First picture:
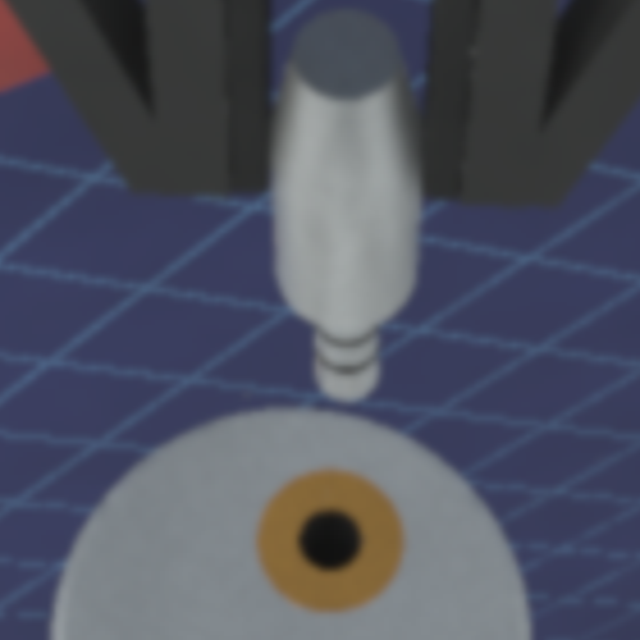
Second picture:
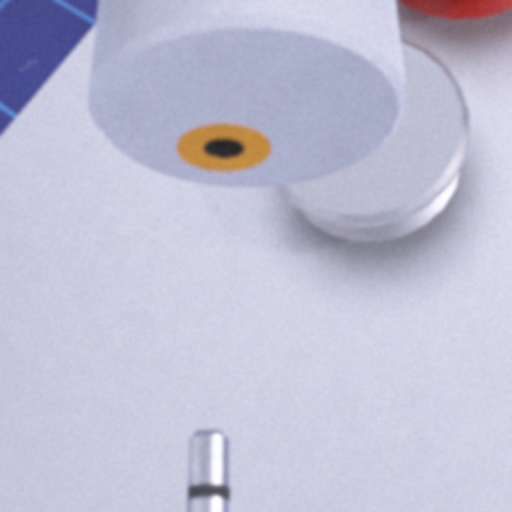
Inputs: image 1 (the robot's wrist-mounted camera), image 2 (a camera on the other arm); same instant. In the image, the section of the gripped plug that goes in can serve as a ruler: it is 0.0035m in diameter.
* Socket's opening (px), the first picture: (330, 540)
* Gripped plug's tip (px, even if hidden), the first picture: (347, 374)
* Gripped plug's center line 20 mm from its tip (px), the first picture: (346, 212)
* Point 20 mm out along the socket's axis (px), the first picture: (330, 436)
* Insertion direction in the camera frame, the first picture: [0.00, 0.46, 0.89]
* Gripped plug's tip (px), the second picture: (209, 433)
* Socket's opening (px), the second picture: (223, 148)
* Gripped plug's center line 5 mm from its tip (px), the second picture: (208, 499)
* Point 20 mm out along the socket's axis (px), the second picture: (220, 350)
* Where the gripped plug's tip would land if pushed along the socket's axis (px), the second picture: (215, 155)
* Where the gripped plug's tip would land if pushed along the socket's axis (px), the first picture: (344, 520)

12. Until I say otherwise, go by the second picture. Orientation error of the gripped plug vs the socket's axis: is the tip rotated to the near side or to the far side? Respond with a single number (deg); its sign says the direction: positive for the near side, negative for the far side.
2

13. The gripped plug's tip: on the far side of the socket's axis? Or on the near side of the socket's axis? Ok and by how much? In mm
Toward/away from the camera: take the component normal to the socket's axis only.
1.4 mm to the far side
